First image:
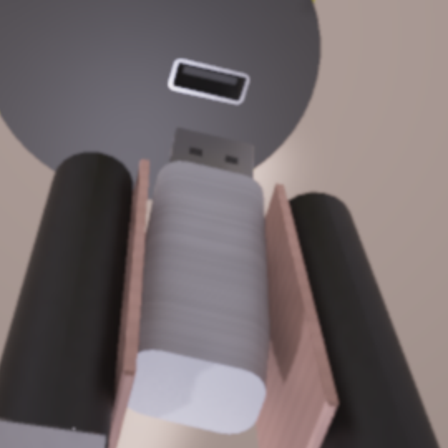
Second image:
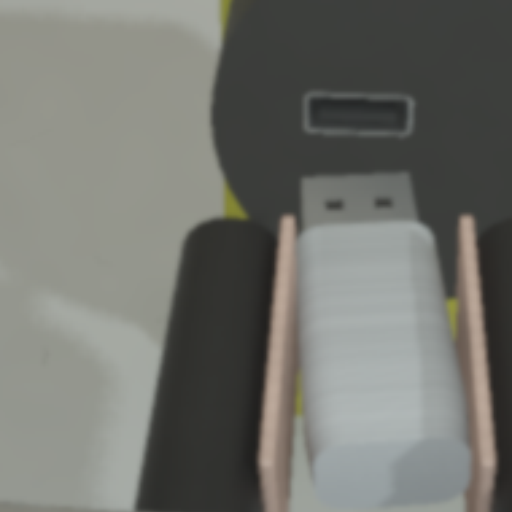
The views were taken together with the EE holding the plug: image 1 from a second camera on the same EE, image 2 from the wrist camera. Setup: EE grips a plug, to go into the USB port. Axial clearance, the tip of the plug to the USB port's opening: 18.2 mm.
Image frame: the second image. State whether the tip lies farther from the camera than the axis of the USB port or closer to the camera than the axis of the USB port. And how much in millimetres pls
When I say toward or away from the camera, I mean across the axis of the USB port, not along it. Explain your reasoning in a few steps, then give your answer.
The second image: tip at (355, 190), USB port at (358, 114)
The first image: tip at (211, 147), USB port at (209, 81)
Let g be the gap along the axis, d the offset away from the second image's camera, and s the offset to the right in the second image
s ≈ -0.1 mm
In the second image it looks 8.6 mm out along the axis: 0.56 g + 0.83 d = 8.6
In the first image it looks 9.9 mm out along the axis: 0.45 g - 0.84 d - 0.3 s = 9.9
Solving: g = 18.3 mm, d = -2.0 mm
Answer: 2.0 mm closer
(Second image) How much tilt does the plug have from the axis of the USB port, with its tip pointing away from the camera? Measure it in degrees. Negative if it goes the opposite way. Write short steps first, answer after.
If it were straight, the plug would be seen about 37° from end-on
It's seen about 36° from end-on
Its back end leans 37 - 36 = 1° closer to the camera, so its tip points farther from the camera
Answer: 1
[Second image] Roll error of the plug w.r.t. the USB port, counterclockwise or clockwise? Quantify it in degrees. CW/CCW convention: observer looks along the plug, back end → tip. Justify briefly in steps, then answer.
Across its tip, its midline runs from (301, 192) to (408, 187)
Matched to the USB port, that would run from (301, 190) to (408, 189)
So it's rolled about 2° counterclockwise
Answer: 2 degrees counterclockwise
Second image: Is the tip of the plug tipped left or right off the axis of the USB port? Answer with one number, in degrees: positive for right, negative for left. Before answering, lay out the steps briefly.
Tip at (355, 190)
30 mm back along its center line: (378, 373)
If it were straight, that would be at (351, 380)
The difference has a component of 27.6 px right
At about 10.75 px/mm, that's 27.6 / 10.75 = 2.6 mm
Its back end leans asin(2.6 / 30) = 5° that way, so its tip points left
Answer: -5
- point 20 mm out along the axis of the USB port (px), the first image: (214, 142)
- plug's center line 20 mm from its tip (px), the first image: (204, 233)
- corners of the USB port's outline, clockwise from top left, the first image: (177, 60), (248, 77), (239, 102), (170, 86)
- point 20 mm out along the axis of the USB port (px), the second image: (356, 213)
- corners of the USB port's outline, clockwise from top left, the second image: (307, 95), (410, 98), (408, 133), (306, 129)
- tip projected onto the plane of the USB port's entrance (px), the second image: (357, 101)
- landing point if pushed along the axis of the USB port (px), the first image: (207, 91)
